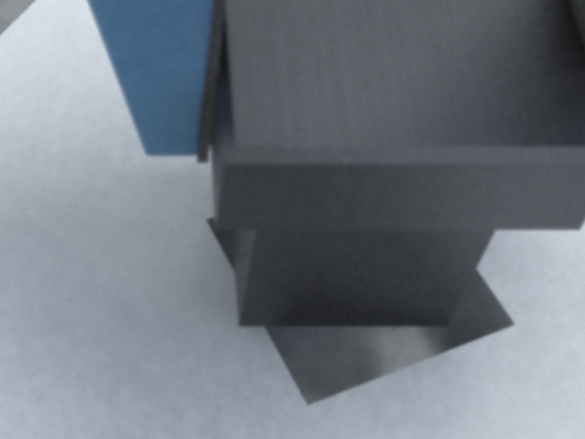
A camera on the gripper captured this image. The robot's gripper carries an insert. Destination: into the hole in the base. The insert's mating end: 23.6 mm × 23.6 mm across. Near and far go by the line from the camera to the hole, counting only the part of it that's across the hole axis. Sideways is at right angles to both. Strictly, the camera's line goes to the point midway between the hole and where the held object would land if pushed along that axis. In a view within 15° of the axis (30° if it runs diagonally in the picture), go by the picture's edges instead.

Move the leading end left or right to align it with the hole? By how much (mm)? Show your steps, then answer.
Leading end at [331, 240], hole at [355, 270]
Gap along the axis ≈ 1.7 mm
Pushed straight in, it lands at [329, 248]
Its miss has a component of 31.7 px left
Scale that way ≈ 8.53 px/mm
Offset = 31.7 / 8.53 = 3.7 mm
Final answer: 3.7 mm right

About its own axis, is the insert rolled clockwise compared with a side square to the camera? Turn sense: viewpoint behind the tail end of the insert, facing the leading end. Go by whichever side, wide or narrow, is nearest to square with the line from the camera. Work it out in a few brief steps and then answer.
Across its leading end, its midline runs from [232, 240] to [430, 240]
Square to the camera, that would run from [236, 213] to [430, 267]
So it's rolled about 19° counterclockwise
Final answer: No

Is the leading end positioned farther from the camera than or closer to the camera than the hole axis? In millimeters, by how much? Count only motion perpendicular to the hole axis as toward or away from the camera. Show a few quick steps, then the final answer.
Leading end at [331, 240], hole at [355, 270]
Gap along the axis ≈ 1.7 mm
Pushed straight in, it lands at [329, 248]
Its miss has a component of 14.0 px farther from the camera
Scale that way ≈ 6.92 px/mm
Offset = 14.0 / 6.92 = 2.0 mm
Final answer: 2.0 mm farther

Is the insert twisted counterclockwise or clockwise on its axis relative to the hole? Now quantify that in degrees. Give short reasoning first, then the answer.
Across its leading end, its midline runs from [232, 240] to [430, 240]
Matched to the hole, that would run from [242, 271] to [417, 209]
So it's rolled about 22° clockwise
Final answer: 22° clockwise

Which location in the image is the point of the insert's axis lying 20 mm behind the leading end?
[362, 132]

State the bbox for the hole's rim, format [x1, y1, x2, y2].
[205, 154, 515, 405]

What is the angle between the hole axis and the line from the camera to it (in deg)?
34

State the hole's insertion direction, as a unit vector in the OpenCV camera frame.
[0.00, 0.55, 0.83]

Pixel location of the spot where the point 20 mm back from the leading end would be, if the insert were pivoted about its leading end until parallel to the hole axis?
[362, 132]

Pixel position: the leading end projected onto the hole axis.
[358, 262]
